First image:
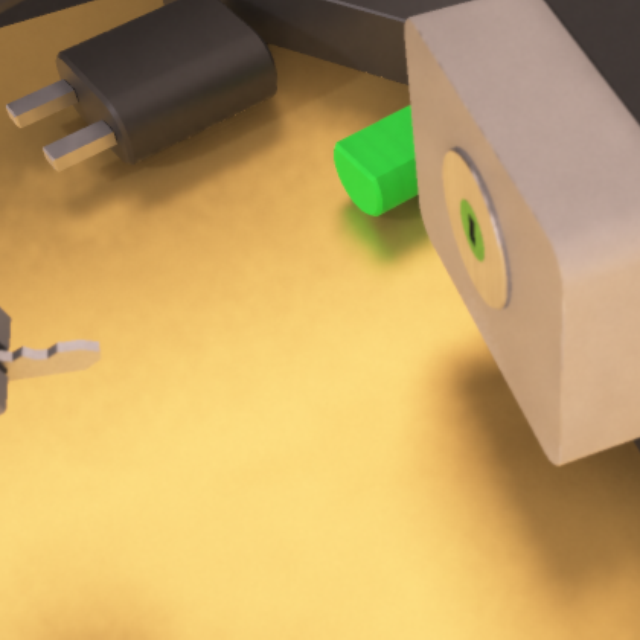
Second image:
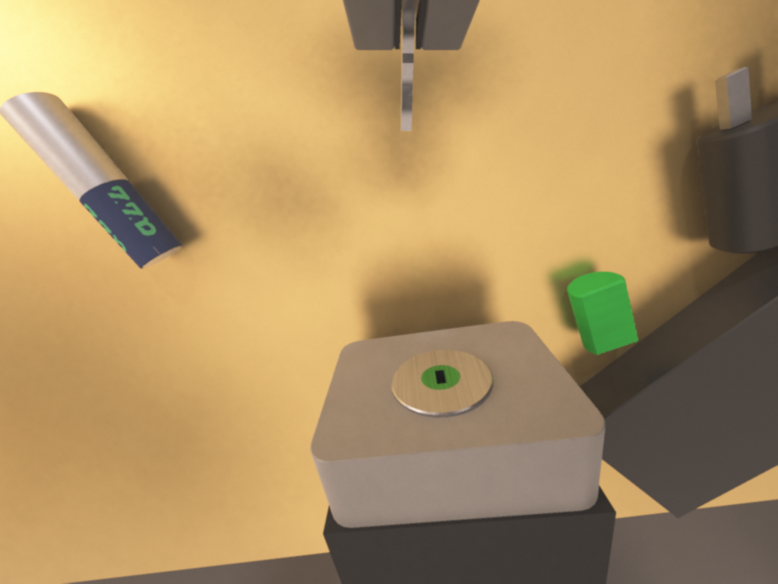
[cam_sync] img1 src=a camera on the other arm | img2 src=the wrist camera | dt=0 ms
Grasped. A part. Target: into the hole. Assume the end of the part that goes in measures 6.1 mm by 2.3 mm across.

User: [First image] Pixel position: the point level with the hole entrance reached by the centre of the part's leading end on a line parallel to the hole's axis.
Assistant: (473, 235)
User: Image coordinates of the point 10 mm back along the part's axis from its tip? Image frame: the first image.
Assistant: (41, 359)
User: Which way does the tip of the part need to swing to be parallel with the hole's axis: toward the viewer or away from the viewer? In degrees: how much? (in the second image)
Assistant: 2.6° toward
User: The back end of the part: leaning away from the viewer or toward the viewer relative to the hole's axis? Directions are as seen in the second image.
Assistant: Toward
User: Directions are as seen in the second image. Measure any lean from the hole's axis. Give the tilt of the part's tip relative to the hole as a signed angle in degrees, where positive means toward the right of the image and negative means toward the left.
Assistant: -9.7°
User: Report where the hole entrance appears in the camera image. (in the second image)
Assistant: (440, 376)
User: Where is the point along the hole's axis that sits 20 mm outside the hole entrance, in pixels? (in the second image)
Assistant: (433, 319)
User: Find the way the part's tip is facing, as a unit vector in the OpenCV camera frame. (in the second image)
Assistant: [0.00, 0.91, 0.42]
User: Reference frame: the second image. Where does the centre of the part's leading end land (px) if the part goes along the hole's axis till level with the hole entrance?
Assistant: (438, 375)
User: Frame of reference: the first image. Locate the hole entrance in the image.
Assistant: (472, 230)
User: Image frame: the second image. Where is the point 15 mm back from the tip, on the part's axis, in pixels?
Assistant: (407, 52)
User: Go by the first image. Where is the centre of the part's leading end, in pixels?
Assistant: (100, 350)
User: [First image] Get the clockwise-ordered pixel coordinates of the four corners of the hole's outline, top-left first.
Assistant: (468, 212), (474, 222), (475, 248), (470, 238)
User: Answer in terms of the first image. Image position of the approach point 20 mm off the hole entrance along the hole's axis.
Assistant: (369, 261)
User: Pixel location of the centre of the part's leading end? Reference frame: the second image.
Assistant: (406, 130)
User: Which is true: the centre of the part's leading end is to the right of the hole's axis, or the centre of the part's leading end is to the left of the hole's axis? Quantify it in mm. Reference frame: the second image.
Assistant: 0.6 mm left
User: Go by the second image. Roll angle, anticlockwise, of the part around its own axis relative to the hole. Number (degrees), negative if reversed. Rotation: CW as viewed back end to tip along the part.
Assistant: 1.7
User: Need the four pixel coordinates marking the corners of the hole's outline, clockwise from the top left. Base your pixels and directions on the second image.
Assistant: (434, 370), (443, 369), (446, 383), (437, 384)
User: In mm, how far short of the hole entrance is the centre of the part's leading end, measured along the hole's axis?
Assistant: 69.6 mm
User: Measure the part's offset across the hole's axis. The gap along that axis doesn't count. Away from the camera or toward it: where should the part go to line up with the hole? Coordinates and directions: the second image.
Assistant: Toward it
